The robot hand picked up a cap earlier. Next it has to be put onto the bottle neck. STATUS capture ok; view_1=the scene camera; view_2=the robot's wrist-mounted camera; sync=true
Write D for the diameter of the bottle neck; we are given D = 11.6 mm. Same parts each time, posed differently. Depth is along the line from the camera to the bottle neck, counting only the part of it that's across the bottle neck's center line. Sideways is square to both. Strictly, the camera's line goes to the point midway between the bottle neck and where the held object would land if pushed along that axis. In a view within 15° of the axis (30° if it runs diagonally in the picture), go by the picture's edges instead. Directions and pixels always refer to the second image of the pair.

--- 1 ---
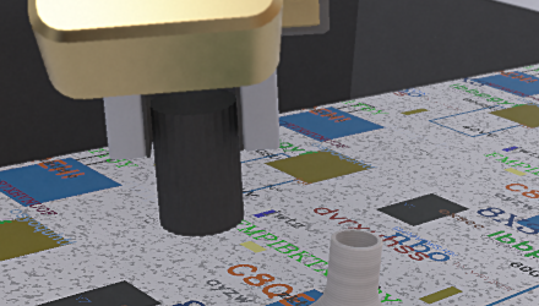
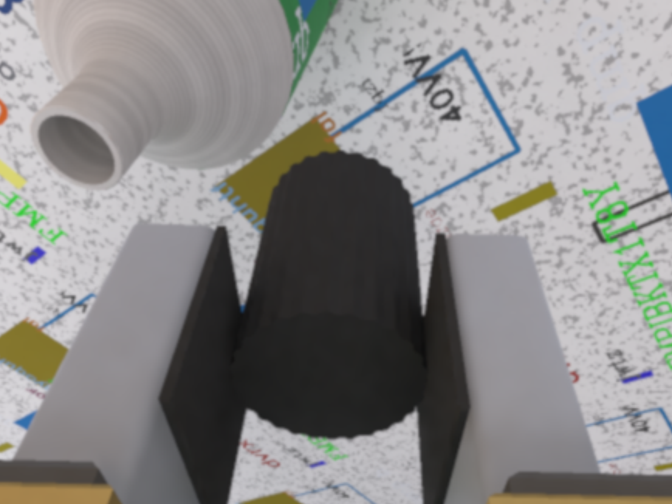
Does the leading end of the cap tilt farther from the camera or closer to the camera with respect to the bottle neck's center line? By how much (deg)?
6° farther
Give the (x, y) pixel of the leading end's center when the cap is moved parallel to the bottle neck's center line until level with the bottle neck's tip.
[343, 212]

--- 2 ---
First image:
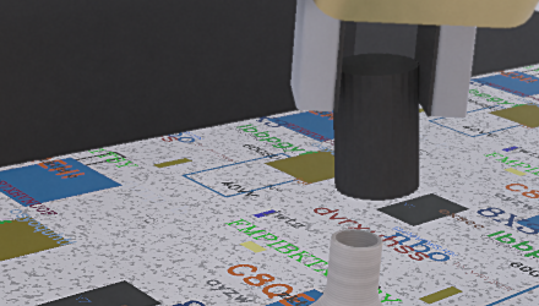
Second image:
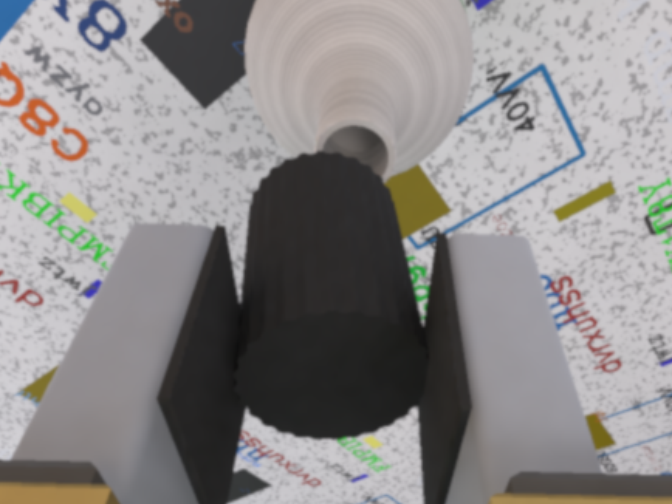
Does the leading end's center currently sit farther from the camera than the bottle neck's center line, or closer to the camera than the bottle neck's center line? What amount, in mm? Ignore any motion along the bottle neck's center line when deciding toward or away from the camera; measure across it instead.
2.7 mm farther
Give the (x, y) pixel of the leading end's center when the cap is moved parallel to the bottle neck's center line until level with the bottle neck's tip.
[328, 173]

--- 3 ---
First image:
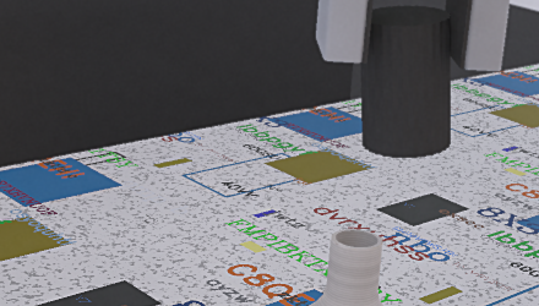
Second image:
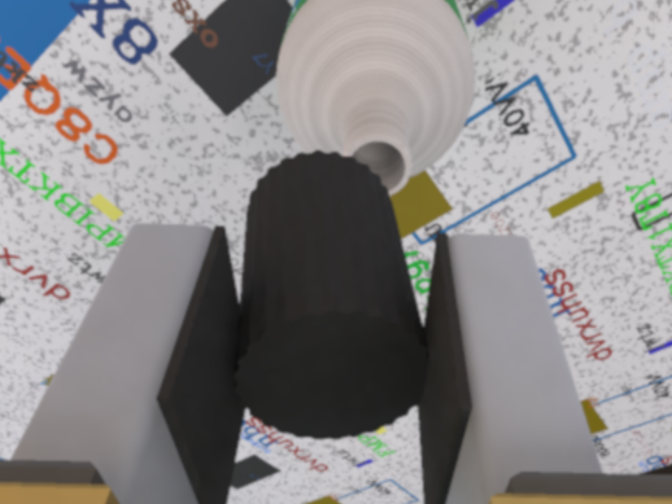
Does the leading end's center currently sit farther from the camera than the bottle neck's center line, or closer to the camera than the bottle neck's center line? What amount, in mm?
6.1 mm closer
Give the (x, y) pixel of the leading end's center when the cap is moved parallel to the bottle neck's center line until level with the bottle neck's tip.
[330, 130]

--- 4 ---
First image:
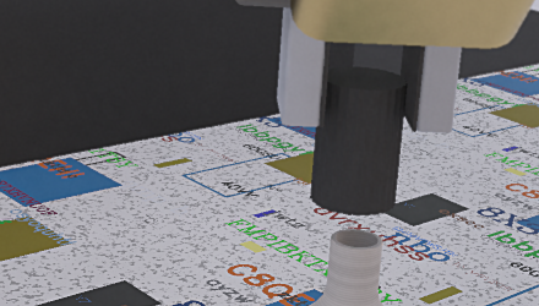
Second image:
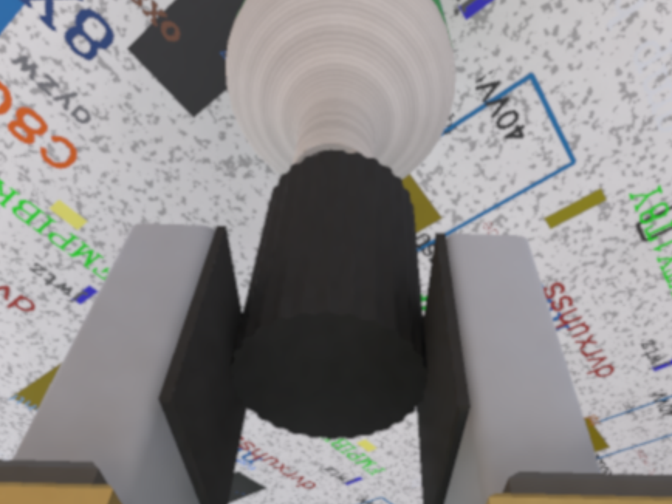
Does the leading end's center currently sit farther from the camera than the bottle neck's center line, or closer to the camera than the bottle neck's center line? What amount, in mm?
0.3 mm closer
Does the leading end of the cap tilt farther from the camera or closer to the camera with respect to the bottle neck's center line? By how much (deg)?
0°
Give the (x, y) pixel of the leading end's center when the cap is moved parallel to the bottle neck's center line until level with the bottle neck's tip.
[344, 181]
